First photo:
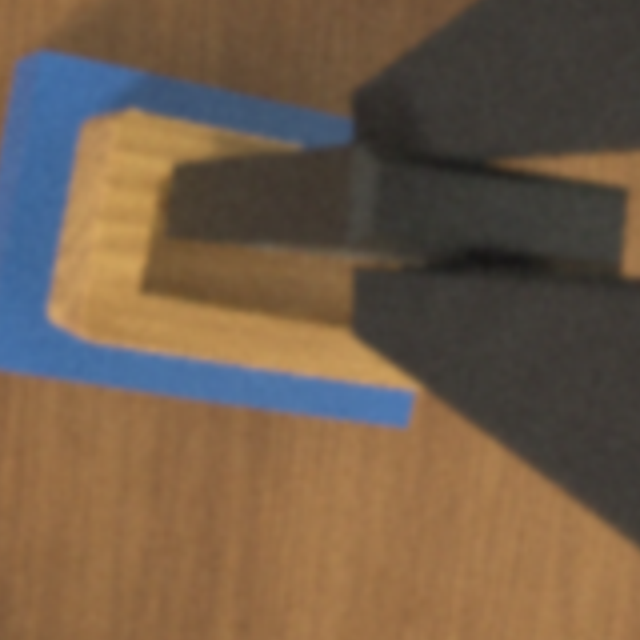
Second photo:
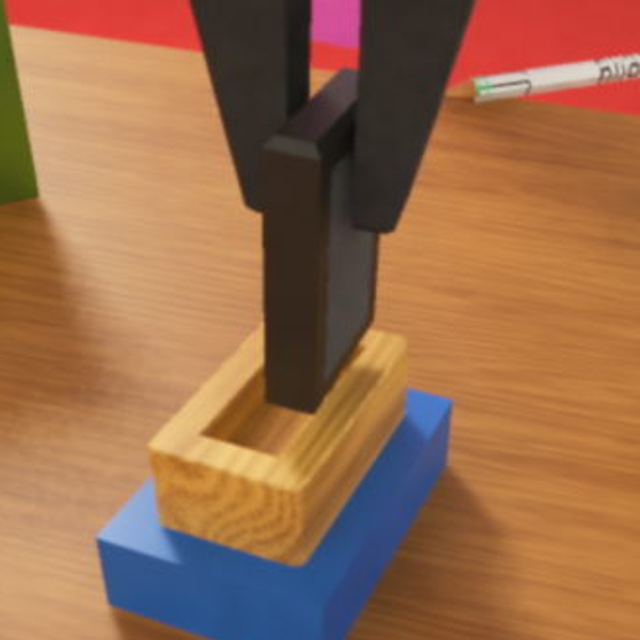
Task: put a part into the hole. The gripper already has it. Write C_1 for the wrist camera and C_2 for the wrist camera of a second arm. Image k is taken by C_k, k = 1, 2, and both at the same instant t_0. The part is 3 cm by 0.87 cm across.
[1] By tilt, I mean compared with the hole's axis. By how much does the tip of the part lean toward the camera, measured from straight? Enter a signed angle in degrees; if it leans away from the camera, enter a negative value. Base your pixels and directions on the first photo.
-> 2°

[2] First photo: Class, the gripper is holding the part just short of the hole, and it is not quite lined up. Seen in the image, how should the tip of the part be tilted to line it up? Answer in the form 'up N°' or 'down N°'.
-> up 2°

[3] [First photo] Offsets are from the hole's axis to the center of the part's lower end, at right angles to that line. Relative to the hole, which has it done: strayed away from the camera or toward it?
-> toward

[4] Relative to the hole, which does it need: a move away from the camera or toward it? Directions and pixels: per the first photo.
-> away

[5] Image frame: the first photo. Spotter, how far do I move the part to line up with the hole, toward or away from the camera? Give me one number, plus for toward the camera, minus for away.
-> -3.3 mm

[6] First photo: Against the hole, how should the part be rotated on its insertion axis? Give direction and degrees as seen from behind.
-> Clockwise 4°

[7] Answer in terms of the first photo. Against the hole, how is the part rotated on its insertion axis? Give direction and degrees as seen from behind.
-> Anticlockwise 4°

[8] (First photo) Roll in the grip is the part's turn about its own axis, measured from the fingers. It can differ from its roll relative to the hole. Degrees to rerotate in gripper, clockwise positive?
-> -6°

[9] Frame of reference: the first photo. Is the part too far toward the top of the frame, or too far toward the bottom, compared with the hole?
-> Too far toward the top

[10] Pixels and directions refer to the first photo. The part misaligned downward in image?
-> No
